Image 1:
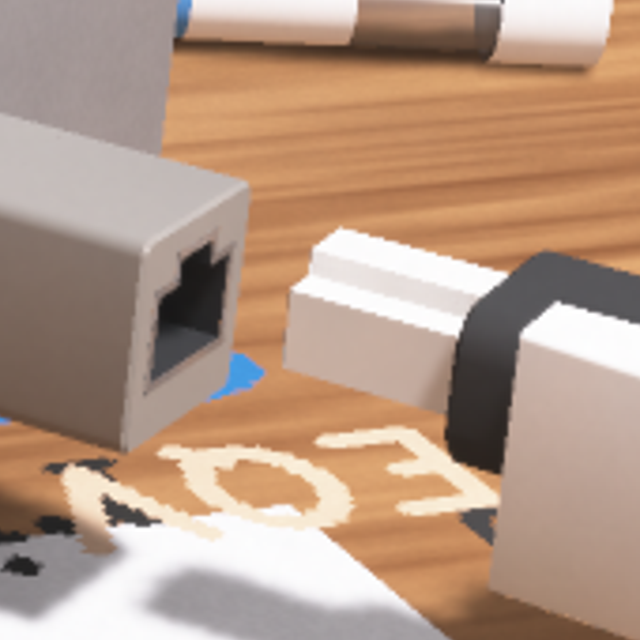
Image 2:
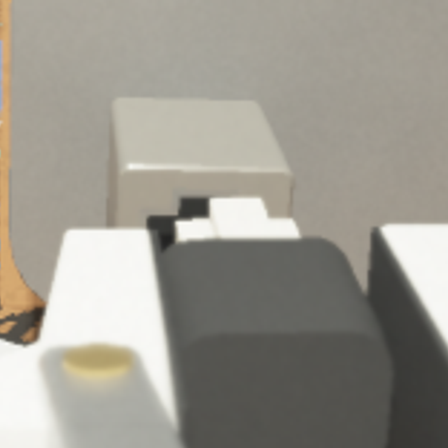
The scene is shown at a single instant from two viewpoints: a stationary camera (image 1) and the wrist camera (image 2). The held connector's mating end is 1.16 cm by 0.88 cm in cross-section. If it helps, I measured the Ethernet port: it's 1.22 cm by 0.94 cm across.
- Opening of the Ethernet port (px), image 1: (189, 317)
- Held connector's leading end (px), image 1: (316, 303)
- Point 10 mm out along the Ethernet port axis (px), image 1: (305, 351)
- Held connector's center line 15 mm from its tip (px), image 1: (494, 353)
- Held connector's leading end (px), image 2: (233, 250)
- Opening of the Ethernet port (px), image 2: (202, 248)
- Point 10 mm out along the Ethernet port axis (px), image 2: (210, 281)
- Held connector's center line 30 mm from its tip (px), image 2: (269, 371)
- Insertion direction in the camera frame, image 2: [-0.02, -0.43, 0.90]
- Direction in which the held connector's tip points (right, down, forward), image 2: [-0.01, -0.43, 0.90]
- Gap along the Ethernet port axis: 9.6 mm
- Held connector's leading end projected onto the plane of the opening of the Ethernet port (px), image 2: (223, 220)
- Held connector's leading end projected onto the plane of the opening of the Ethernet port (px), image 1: (205, 271)
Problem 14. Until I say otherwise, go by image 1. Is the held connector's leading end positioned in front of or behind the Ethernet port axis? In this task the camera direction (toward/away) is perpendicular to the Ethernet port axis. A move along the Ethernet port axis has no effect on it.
Behind
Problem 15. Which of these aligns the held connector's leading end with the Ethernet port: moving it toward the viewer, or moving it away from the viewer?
Toward
